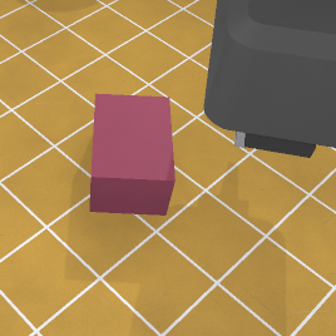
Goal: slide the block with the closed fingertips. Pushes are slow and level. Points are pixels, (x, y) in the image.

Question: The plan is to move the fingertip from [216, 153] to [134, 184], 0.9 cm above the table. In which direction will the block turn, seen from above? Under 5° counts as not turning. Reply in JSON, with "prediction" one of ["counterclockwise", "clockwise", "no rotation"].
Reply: {"prediction": "clockwise"}
